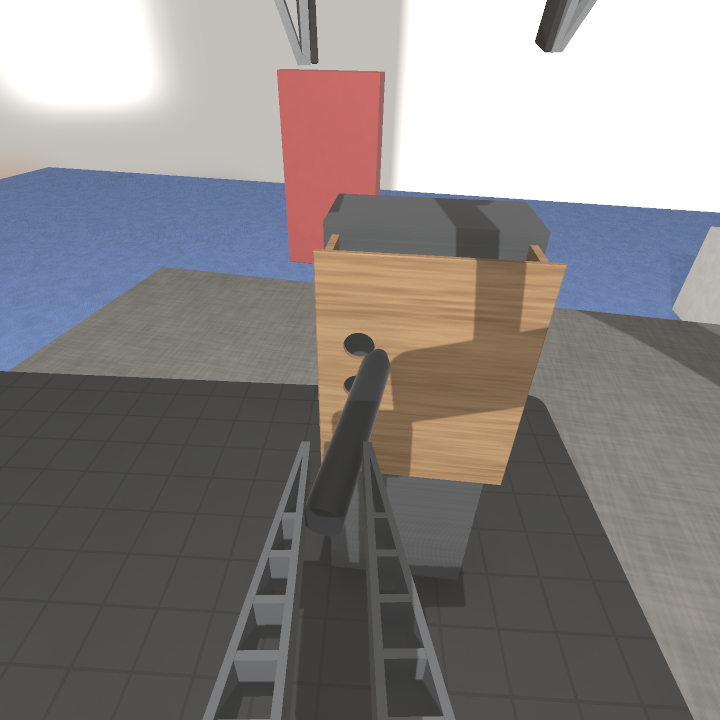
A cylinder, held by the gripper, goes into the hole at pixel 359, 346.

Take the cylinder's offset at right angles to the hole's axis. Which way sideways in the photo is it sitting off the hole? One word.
right
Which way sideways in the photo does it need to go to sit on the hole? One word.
left
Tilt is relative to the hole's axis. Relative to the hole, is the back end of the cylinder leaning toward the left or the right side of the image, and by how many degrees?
Toward the left side, 7 degrees
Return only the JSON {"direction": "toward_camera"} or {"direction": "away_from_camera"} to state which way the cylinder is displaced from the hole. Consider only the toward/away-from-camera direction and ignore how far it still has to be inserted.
{"direction": "away_from_camera"}
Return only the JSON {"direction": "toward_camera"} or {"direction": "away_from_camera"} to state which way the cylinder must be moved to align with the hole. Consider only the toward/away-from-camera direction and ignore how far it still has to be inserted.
{"direction": "toward_camera"}
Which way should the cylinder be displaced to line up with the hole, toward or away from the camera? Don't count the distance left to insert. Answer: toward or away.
toward
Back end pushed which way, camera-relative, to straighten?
Toward the camera.
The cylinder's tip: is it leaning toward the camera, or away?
toward
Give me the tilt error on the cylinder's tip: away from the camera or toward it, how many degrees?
Toward the camera, 3°
